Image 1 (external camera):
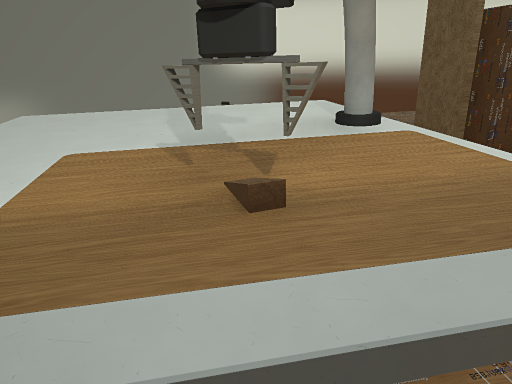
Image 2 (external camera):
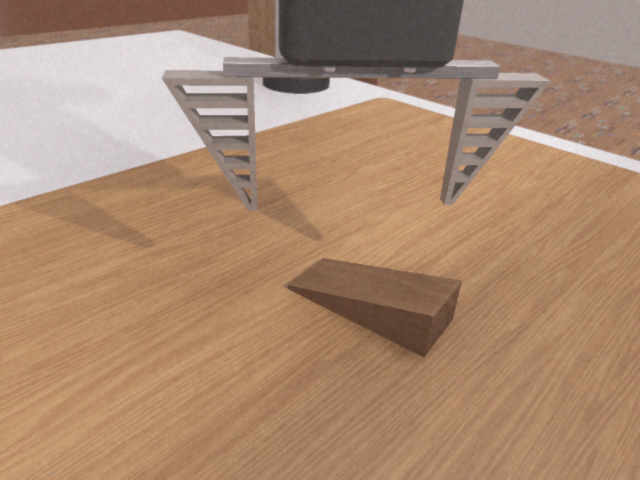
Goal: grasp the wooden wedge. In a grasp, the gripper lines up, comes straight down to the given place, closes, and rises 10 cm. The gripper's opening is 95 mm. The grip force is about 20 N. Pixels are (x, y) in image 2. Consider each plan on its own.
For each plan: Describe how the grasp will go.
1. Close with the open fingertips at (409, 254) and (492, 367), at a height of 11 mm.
It slips out as the fingers close.
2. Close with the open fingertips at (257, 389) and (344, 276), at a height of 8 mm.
A finger hits the wooden wedge on the way in.
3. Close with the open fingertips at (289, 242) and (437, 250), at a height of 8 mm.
The fingers miss it, and close on air.
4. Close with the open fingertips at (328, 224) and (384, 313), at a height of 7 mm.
A finger hits the wooden wedge on the way in.
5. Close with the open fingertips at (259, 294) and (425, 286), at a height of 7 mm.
It slips out of the fingers as they lift.
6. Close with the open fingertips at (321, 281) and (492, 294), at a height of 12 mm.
It slips out of the fingers as they lift.
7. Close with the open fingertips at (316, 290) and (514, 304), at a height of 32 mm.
The fingers miss it, and close on air.
